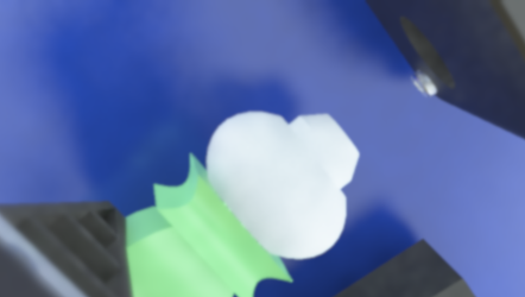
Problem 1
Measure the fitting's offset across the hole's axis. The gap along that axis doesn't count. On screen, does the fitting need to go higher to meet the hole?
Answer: Yes
